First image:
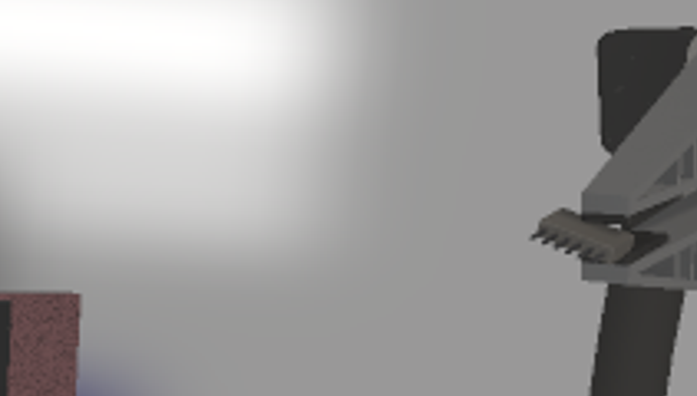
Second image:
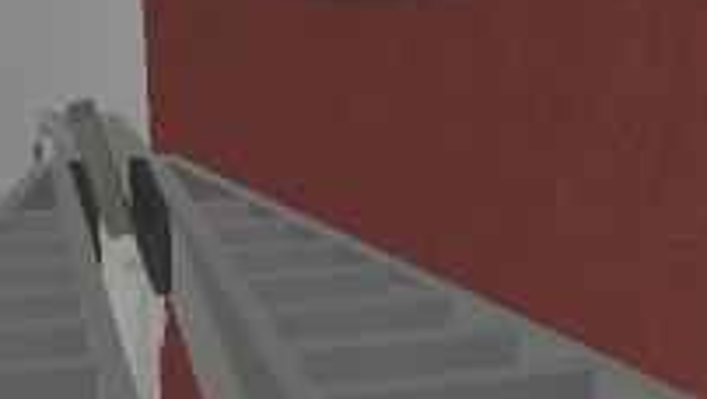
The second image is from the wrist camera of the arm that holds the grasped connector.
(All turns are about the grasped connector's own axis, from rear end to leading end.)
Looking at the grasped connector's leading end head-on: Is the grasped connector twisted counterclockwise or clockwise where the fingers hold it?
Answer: Clockwise
